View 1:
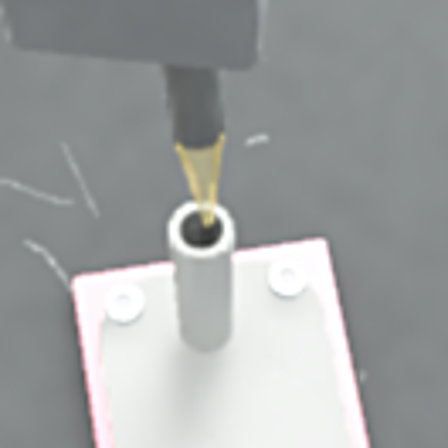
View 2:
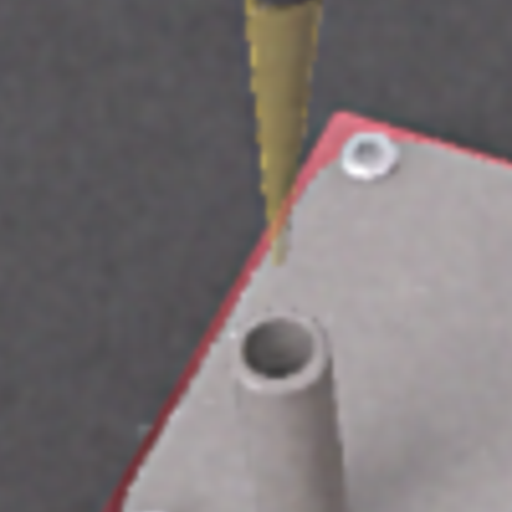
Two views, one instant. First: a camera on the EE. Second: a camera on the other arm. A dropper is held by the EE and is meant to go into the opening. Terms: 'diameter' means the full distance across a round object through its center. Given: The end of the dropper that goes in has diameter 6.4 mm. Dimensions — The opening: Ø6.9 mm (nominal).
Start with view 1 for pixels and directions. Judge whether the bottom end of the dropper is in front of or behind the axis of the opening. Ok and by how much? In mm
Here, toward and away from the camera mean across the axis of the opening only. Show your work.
View 1: tip at [208, 221], opening at [201, 229]
View 2: tip at [279, 262], opening at [278, 348]
Let g be the gap along the axis, d the offset away from view 1's camera, and s the offset to the right in view 1
s ≈ 1.1 mm
In view 1 it looks 1.1 mm out along the axis: 0.46 g + 0.89 d = 1.1
In view 2 it looks 7.6 mm out along the axis: 0.59 g - 0.63 d + 0.51 s = 7.6
Solving: g = 8.5 mm, d = -3.2 mm
So: 3.2 mm in front
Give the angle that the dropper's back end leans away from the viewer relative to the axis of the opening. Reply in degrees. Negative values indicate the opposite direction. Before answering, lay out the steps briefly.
Tip at [208, 221]
30 mm back along its center line: [198, 135]
If it were straight, that would be at [203, 105]
The difference has a component of 27.9 px toward the viewer
At about 7.13 px/mm, that's 27.9 / 7.13 = 3.9 mm
Its back end leans asin(3.9 / 30) = 7° that way, so its tip points away from the viewer
So: -7
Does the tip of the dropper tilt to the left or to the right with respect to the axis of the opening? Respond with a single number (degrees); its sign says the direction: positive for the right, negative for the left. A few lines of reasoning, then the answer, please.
Tip at [208, 221]
30 mm back along its center line: [198, 135]
If it were straight, that would be at [203, 105]
The difference has a component of 6.4 px to the left
At about 8.18 px/mm, that's 6.4 / 8.18 = 0.8 mm
Its back end leans asin(0.8 / 30) = 2° that way, so its tip points to the right
So: 2
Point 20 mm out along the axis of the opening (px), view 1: [197, 160]
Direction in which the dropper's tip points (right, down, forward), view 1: [0.02, 0.21, 0.98]
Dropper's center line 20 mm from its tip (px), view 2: [281, 99]
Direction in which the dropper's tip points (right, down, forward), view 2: [-0.08, 0.70, 0.71]
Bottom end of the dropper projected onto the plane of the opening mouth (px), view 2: [287, 318]
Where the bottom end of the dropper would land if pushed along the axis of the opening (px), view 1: [209, 248]
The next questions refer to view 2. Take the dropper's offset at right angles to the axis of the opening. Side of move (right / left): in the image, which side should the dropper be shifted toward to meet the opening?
Left
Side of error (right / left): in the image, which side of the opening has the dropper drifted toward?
Right
